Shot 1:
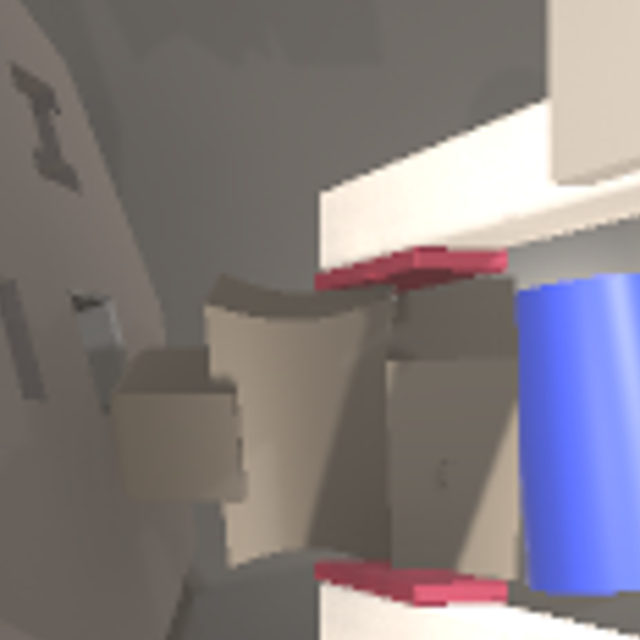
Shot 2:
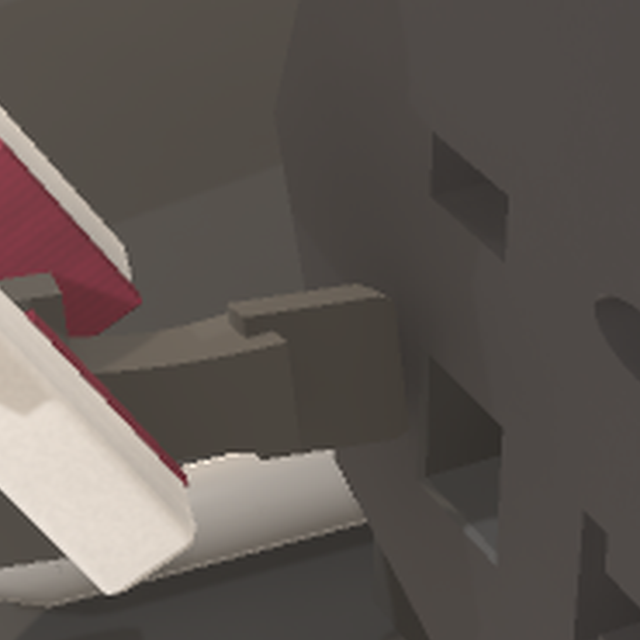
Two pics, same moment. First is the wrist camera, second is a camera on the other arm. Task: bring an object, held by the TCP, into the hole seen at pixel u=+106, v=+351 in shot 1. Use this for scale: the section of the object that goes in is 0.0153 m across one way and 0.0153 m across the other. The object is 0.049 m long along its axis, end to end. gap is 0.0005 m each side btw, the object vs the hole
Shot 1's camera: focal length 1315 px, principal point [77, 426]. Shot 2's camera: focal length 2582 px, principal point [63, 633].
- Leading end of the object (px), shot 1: [127, 422]
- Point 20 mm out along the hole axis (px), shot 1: [242, 308]
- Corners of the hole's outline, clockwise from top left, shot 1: [71, 290], [110, 301], [139, 407], [102, 406]
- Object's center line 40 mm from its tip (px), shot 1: [440, 422]
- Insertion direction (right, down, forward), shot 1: [-0.90, 0.27, 0.34]
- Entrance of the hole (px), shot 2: [458, 455]
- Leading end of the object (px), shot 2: [390, 357]
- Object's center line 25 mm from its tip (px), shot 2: [162, 393]
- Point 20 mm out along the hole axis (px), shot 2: [289, 503]
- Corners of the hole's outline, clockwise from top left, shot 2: [423, 354], [499, 429], [492, 556], [420, 478]
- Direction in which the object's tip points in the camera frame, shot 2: [0.99, -0.15, 0.01]
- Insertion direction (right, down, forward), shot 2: [0.93, -0.27, 0.26]
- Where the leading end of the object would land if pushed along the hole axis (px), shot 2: [410, 352]
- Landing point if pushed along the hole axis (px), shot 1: [111, 427]

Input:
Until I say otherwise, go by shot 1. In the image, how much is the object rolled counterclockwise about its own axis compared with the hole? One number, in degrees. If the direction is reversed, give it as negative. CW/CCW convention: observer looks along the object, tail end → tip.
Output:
26

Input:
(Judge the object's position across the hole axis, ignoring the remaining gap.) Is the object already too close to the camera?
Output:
Yes

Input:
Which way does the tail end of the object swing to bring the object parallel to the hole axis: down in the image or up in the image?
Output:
Up

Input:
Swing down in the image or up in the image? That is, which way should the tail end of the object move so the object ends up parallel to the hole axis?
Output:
Up

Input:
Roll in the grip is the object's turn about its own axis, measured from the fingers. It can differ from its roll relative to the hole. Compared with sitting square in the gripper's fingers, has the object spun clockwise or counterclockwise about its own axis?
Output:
Counterclockwise

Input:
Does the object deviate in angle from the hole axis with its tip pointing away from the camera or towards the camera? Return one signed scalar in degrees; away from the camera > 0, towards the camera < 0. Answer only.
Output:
-1

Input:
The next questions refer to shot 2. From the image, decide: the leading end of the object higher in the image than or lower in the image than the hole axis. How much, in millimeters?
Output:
Higher, 12.0 mm

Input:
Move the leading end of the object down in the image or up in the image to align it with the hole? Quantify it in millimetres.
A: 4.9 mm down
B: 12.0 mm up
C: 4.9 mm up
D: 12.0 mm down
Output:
D
